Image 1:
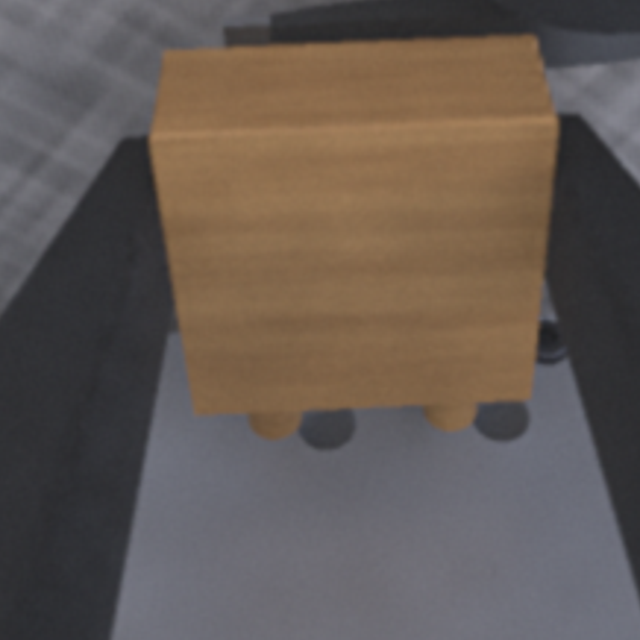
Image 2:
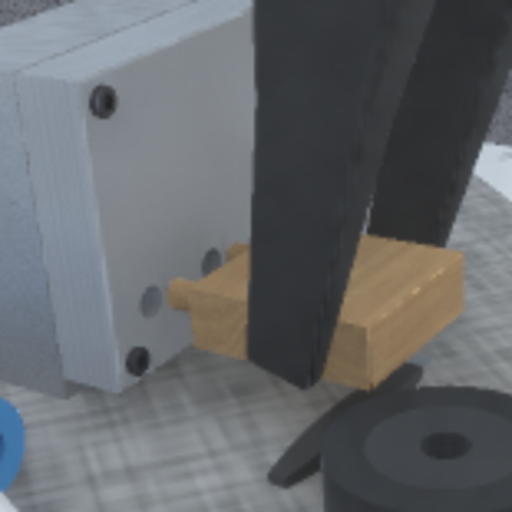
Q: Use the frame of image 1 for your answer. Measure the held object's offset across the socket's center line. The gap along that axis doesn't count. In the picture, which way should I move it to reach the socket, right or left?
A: right

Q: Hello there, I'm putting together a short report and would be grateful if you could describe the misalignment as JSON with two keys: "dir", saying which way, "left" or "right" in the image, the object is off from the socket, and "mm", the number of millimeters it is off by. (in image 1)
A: {"dir": "left", "mm": 6.4}
